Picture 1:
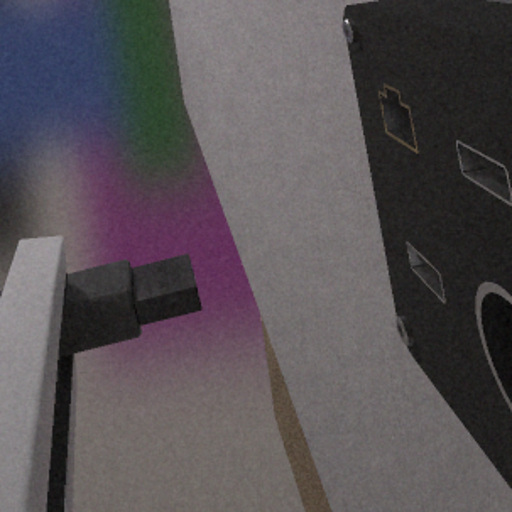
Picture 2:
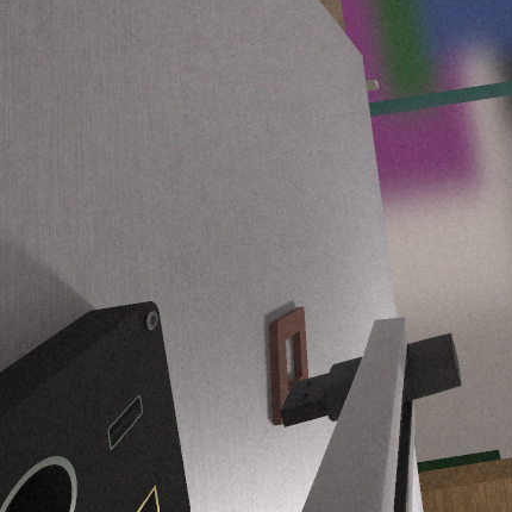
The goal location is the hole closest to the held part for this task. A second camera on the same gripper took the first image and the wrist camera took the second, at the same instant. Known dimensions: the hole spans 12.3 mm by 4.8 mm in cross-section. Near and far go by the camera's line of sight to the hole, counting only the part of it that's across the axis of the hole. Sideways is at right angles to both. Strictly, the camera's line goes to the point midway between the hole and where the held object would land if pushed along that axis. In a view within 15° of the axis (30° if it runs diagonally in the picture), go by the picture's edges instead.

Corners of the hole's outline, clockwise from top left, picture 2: (139, 395), (141, 412), (111, 448), (108, 429)
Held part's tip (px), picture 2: (288, 403)
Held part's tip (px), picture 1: (195, 280)
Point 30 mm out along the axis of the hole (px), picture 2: (236, 403)
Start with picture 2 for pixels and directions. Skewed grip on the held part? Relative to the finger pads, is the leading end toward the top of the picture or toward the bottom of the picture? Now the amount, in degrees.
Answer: Down, 9 degrees
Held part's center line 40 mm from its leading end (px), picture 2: (430, 365)
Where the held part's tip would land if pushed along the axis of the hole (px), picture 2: (132, 428)
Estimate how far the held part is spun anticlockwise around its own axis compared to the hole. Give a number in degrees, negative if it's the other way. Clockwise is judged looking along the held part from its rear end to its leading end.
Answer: -2
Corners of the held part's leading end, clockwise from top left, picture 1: (188, 252), (194, 274), (202, 311), (196, 286)
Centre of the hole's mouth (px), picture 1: (425, 270)
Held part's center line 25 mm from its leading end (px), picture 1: (69, 312)
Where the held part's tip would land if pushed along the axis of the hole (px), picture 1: (417, 247)
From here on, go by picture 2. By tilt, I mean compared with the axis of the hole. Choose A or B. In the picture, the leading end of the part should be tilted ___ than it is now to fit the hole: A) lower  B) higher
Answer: B
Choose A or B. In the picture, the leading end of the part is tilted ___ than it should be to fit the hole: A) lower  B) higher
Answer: A
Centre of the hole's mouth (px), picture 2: (126, 420)
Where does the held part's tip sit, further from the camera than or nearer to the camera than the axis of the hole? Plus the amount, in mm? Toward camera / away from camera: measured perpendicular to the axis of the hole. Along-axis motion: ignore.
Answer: Further, 3.4 mm
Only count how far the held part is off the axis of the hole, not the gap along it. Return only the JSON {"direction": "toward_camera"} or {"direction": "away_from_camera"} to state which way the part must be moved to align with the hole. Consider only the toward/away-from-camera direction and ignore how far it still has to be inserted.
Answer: {"direction": "toward_camera"}
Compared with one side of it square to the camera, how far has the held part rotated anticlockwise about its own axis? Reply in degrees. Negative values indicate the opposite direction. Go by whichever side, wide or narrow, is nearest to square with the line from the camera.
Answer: 29
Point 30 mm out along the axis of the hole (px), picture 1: (267, 294)
